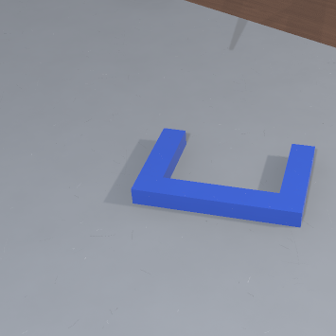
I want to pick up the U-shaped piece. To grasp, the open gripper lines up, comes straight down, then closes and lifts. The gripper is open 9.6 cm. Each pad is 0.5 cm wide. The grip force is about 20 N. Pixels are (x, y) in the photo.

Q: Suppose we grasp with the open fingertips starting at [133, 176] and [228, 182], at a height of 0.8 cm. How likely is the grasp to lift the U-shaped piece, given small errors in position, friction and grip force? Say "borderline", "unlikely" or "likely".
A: likely
